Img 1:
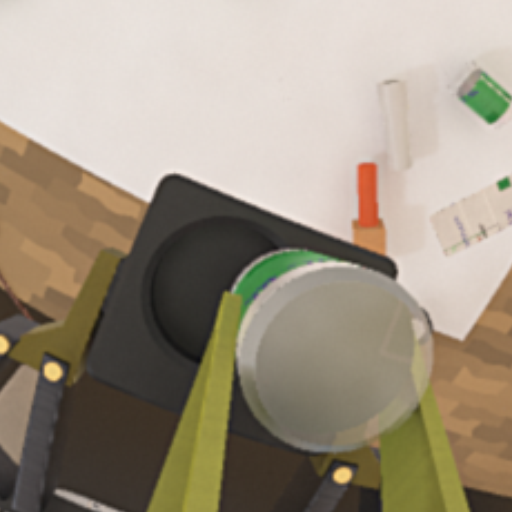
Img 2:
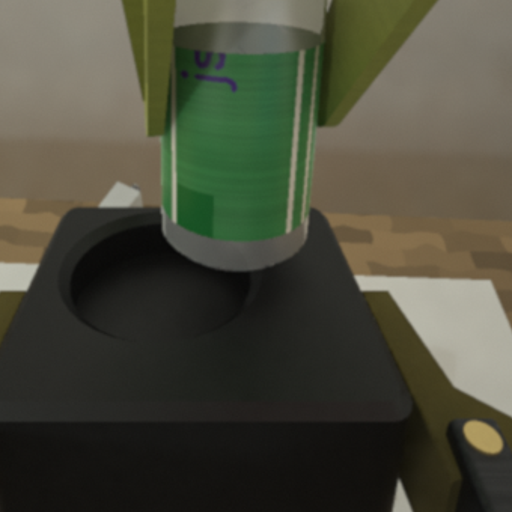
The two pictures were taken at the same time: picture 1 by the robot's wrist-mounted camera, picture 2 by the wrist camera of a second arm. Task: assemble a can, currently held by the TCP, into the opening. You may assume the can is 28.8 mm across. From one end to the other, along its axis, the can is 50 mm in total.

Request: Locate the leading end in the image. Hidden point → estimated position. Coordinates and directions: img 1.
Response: (291, 310)
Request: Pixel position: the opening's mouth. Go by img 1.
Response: (224, 299)
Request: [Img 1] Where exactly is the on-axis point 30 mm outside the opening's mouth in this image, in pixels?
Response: (228, 322)
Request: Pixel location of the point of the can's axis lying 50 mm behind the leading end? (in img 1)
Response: (343, 366)
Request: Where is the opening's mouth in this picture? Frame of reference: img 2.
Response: (161, 264)
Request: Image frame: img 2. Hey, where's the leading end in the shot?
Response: (233, 231)
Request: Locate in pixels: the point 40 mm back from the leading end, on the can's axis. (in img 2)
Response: (240, 36)
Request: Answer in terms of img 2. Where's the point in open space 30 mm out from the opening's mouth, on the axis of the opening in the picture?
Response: (157, 123)
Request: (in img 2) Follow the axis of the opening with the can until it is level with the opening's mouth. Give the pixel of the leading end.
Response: (233, 253)
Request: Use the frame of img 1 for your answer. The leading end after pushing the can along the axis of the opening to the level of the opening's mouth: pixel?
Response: (287, 307)
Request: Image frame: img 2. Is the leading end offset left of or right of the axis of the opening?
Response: right
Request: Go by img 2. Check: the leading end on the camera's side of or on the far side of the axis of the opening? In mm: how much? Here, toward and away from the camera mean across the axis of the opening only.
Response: far side, 3.7 mm
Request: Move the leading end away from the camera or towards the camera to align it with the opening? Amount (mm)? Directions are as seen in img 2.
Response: towards, 3.7 mm
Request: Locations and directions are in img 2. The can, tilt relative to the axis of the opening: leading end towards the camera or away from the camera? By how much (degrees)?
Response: 0 degrees
